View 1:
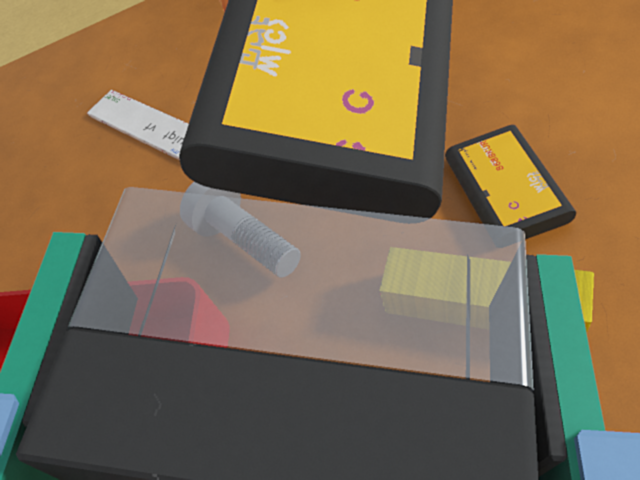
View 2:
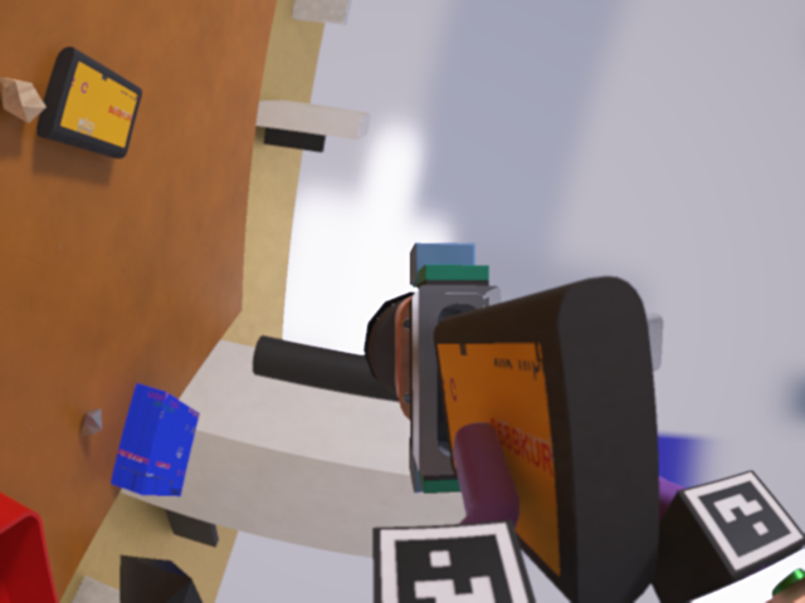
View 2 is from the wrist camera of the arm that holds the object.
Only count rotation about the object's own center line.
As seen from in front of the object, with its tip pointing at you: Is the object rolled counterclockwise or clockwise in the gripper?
clockwise
